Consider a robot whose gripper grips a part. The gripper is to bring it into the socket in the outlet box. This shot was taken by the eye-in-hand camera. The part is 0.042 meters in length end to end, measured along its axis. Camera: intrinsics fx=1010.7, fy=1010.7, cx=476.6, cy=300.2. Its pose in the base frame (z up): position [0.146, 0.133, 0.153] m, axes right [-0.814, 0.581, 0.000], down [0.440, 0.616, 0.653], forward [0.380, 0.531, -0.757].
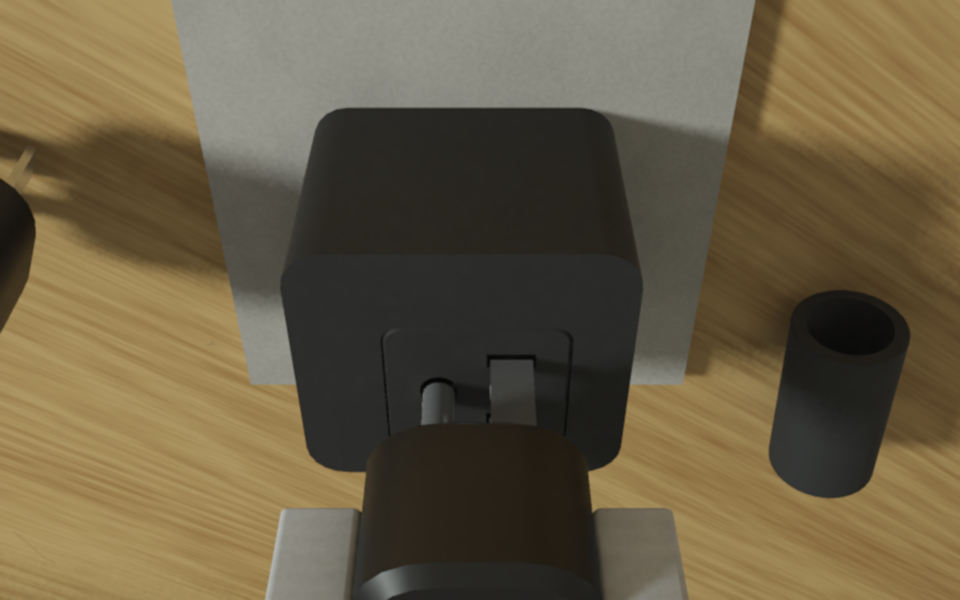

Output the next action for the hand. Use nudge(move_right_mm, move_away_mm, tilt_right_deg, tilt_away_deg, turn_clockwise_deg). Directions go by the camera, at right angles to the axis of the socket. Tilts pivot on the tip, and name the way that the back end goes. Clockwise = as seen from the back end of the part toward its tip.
nudge(0.0, 0.0, 0, 0, 0)

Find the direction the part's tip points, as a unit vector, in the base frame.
[0.00, 0.00, -1.00]

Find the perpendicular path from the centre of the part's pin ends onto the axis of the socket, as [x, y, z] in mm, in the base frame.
[0.0, 0.0, 0.0]

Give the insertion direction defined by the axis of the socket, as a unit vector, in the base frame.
[0.00, 0.00, -1.00]

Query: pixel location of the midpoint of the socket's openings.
[477, 390]

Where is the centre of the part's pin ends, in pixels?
[477, 391]

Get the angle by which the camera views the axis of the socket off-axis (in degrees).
46

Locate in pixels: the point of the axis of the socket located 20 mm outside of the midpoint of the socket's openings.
[477, 494]

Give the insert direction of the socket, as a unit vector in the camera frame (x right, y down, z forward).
[0.00, -0.65, 0.76]

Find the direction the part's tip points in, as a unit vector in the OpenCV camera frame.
[0.00, -0.65, 0.76]

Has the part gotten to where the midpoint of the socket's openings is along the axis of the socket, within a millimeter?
Yes

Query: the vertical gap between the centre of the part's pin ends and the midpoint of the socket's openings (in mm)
0

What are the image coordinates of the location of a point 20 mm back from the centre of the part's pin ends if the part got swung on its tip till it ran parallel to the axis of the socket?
[477, 495]

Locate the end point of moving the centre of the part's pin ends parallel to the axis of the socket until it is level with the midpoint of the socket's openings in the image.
[477, 390]
